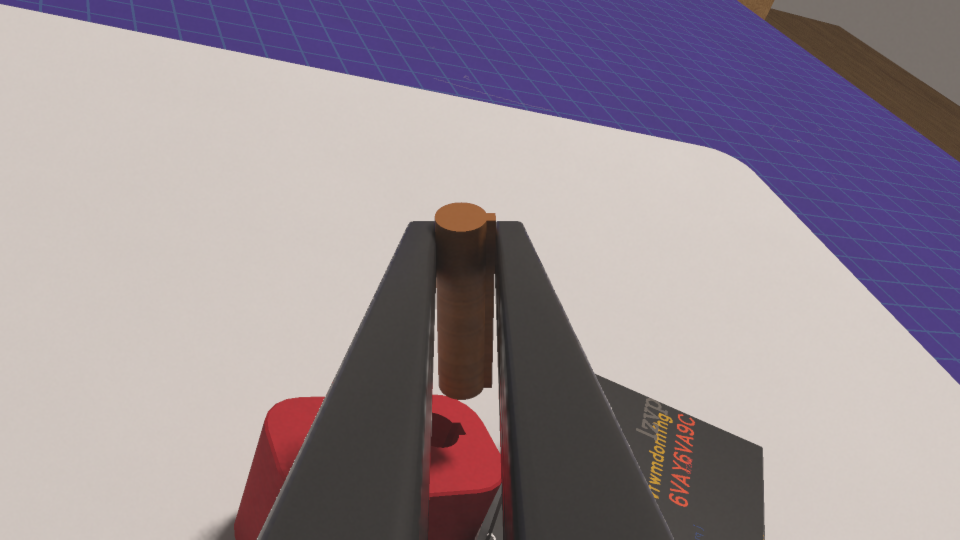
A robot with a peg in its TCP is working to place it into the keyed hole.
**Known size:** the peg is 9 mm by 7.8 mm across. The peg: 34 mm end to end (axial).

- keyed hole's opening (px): (435, 429)
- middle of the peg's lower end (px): (461, 383)
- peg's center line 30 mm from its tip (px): (461, 237)
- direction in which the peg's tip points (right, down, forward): [0.00, 0.80, 0.60]
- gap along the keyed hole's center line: 12.7 mm
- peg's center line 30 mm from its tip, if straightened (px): (523, 236)
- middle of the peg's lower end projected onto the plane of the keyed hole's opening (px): (438, 437)
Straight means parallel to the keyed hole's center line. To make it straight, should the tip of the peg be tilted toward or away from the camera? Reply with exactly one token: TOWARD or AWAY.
TOWARD
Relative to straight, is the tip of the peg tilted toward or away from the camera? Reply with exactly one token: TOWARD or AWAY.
AWAY
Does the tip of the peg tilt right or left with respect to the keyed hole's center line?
right
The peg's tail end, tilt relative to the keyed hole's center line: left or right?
left
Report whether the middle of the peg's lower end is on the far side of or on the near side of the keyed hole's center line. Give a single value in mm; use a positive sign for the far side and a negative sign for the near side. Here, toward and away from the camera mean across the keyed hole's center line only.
-1.7
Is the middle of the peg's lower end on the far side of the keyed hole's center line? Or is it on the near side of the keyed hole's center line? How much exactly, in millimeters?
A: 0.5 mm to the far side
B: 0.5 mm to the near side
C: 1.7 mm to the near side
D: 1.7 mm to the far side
C
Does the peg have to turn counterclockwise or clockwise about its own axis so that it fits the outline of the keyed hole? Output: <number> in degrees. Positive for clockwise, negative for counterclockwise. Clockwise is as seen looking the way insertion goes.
-22
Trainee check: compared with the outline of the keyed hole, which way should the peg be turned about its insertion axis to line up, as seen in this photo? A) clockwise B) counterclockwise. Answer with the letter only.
B
